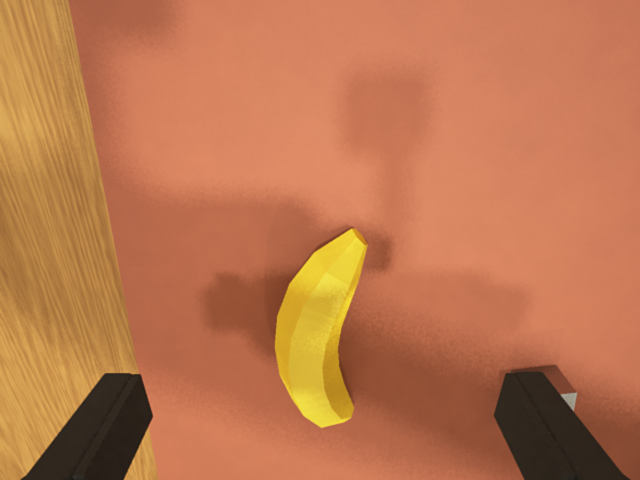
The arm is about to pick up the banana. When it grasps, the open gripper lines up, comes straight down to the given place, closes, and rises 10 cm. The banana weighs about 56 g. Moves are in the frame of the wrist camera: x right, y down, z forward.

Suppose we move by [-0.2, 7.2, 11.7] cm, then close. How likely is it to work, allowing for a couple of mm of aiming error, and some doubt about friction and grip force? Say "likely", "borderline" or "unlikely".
unlikely

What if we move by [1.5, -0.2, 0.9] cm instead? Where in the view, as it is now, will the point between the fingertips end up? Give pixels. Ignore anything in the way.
[370, 375]

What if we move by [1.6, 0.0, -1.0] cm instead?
[383, 410]
